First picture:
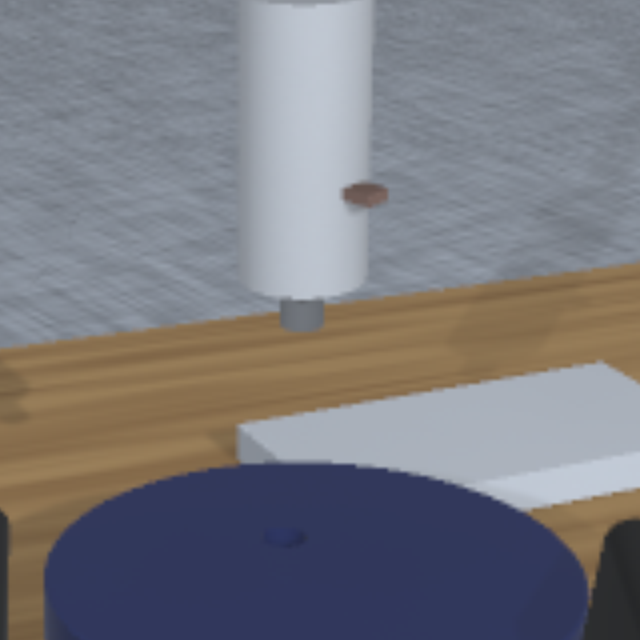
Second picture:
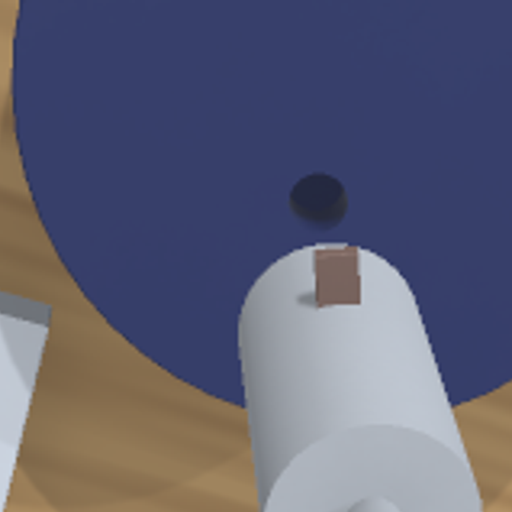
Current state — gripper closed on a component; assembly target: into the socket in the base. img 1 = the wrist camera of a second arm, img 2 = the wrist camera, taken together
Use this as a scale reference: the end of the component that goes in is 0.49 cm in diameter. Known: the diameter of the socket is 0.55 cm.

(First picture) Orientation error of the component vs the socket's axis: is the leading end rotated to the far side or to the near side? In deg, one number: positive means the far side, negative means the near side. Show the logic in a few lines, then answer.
If it were straight, the component would be seen about 70° from end-on
It's seen about 68° from end-on
Its rear end leans 70 - 68 = 2° to the near side, so its leading end points to the far side
Answer: 2
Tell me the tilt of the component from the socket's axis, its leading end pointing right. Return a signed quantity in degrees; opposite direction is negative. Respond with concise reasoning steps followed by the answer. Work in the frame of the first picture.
Leading end at (301, 324)
30 mm back along its center line: (304, 58)
If it were straight, that would be at (310, 55)
The difference has a component of 6.1 px left
At about 9.52 px/mm, that's 6.1 / 9.52 = 0.6 mm
Its rear end leans asin(0.6 / 30) = 1° that way, so its leading end points right
Answer: 1
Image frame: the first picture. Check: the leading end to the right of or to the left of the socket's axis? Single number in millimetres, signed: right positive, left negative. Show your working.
Leading end at (301, 324), socket at (283, 537)
Gap along the axis ≈ 26.4 mm
Pushed straight in, it lands at (294, 537)
Its miss has a component of 10.4 px right
Scale that way ≈ 8.58 px/mm
Offset = 10.4 / 8.58 = 1.2 mm
Answer: 1.2
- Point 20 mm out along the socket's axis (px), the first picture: (289, 377)
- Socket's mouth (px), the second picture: (318, 203)
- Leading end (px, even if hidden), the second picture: (322, 305)
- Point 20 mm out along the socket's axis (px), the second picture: (328, 285)
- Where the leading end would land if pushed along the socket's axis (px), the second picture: (309, 193)
